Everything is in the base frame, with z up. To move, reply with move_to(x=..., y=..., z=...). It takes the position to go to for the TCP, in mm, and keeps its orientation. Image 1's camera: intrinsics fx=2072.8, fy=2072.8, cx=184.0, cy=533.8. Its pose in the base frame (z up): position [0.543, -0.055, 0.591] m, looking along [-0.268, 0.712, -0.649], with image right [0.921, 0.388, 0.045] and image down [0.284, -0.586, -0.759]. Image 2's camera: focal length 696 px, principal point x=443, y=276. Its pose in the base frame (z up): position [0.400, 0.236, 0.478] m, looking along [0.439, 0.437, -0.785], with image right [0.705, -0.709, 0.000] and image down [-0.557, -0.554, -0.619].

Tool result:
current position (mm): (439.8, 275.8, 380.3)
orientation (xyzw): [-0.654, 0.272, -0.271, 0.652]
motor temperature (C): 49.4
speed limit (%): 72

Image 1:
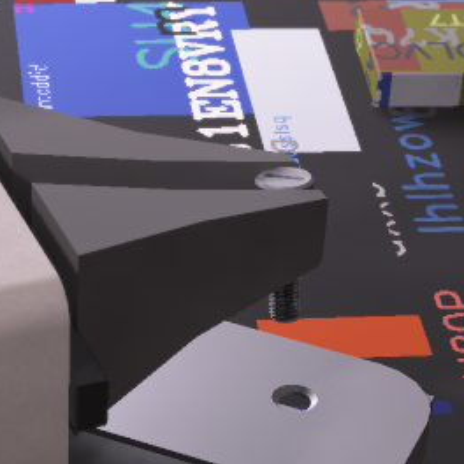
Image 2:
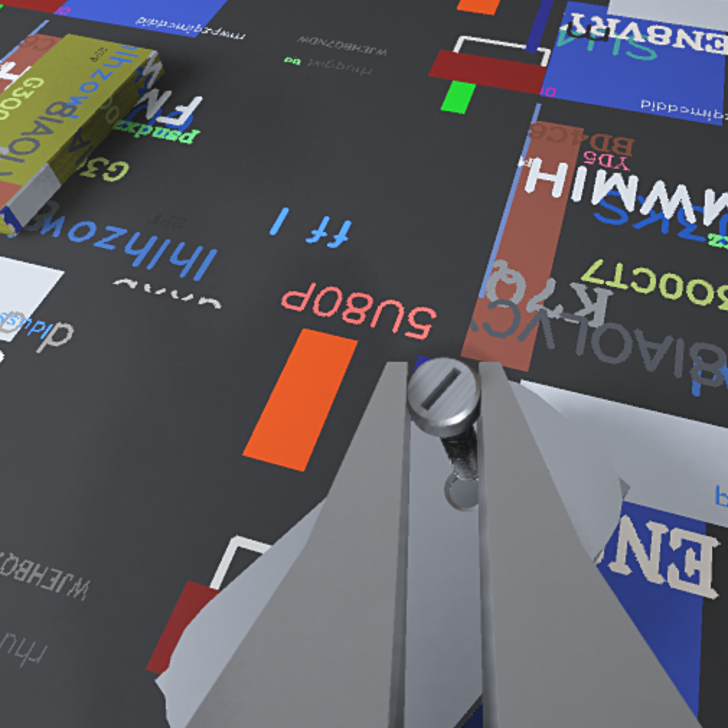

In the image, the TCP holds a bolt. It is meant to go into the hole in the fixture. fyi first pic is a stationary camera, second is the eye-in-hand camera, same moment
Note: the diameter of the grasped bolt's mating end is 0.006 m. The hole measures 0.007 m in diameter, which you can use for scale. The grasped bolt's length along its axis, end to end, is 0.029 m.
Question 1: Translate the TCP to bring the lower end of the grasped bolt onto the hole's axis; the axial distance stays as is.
move_to(x=442.6, y=278.3, z=380.3)

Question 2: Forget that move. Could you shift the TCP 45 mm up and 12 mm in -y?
move_to(x=439.8, y=263.8, z=425.3)
